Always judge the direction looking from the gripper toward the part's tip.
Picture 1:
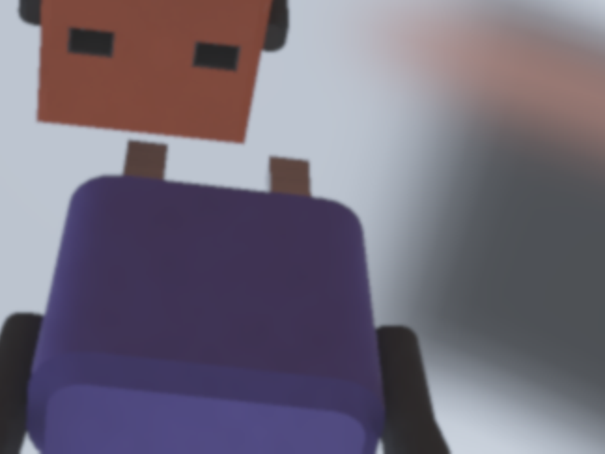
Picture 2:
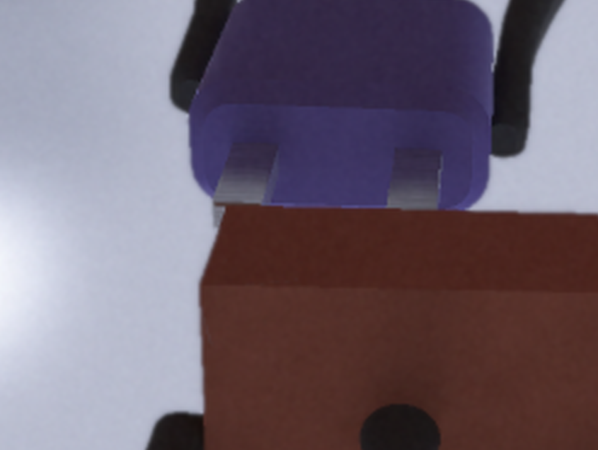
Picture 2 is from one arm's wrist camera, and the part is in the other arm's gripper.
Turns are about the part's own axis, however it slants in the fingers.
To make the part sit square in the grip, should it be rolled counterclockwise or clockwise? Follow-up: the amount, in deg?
6 degrees counterclockwise
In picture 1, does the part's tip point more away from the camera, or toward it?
away
